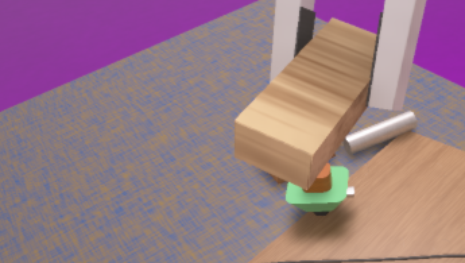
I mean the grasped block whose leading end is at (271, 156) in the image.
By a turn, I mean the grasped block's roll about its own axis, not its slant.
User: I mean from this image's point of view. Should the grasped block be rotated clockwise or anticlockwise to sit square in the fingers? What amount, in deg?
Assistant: Anticlockwise, 16°

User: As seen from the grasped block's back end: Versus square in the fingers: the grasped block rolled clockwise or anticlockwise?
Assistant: Anticlockwise

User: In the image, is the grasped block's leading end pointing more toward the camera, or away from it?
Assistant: Toward
